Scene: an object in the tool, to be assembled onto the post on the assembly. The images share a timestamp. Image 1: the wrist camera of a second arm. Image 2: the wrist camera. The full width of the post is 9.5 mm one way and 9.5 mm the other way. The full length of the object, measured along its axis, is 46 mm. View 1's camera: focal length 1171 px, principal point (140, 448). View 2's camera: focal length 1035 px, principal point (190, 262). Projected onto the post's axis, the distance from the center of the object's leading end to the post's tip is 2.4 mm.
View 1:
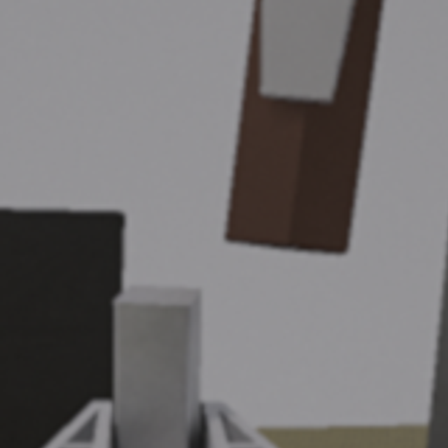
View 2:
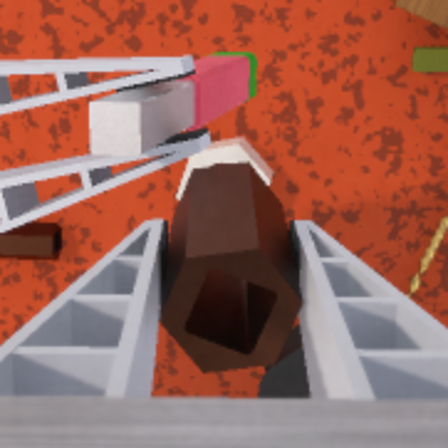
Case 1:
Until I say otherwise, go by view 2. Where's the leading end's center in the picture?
(227, 211)

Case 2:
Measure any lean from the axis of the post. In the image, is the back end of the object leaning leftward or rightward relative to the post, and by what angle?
Rightward, 14°

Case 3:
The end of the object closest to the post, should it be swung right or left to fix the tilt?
It should be swung right.

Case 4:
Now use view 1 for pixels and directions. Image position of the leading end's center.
(284, 247)

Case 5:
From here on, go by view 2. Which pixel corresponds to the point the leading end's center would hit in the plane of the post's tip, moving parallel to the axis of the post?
(230, 208)

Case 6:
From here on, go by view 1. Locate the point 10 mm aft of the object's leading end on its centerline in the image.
(294, 174)

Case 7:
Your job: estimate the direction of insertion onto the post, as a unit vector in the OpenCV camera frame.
[0.00, 0.94, 0.35]

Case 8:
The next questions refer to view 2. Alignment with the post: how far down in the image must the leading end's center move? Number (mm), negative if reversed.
-13.2

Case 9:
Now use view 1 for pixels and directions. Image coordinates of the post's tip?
(158, 295)

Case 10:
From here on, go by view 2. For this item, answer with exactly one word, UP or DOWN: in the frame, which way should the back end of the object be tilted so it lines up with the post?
UP

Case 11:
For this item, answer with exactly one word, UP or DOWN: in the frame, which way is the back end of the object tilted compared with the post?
DOWN

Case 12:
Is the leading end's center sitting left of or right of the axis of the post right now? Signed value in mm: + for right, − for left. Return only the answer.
21.1

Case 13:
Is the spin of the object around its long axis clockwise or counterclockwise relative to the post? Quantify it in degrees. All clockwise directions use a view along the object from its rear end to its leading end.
22° clockwise

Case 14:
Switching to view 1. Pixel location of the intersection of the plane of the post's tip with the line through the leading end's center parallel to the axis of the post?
(283, 265)

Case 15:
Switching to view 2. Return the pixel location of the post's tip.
(114, 128)

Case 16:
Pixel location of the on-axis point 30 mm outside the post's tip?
(50, 158)

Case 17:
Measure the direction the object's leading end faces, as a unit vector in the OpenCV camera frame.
[0.02, -0.34, 0.94]

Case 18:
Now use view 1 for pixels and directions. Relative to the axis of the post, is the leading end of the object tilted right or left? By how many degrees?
6° left

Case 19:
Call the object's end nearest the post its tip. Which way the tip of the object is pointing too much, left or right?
It points too much to the left.

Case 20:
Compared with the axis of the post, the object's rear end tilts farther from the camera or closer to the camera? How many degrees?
13° farther
